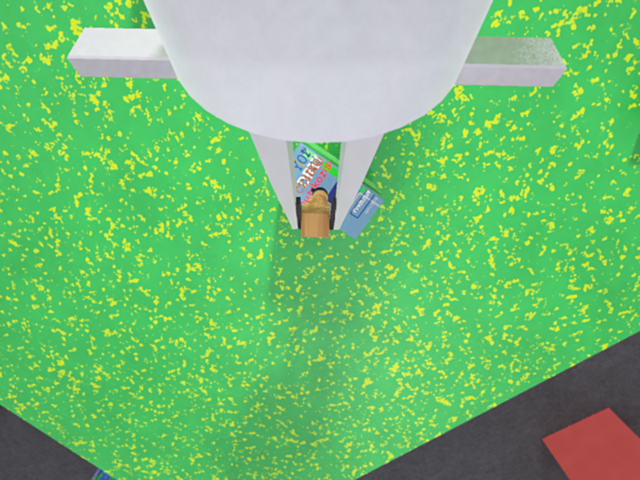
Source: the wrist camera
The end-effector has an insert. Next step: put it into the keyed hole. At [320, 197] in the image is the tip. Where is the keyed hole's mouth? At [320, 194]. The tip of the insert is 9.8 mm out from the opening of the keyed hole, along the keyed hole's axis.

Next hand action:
Swing the insert's back end 3.4 degrees toward the top of the picture, pivoting on its tip. Turn it 31.9 degrees clockwise, as seen from its back end. Then guide it straight in.
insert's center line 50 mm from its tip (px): [315, 224]
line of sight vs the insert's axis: 16.2 degrees
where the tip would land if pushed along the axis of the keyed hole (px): [320, 194]
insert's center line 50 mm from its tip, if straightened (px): [318, 219]
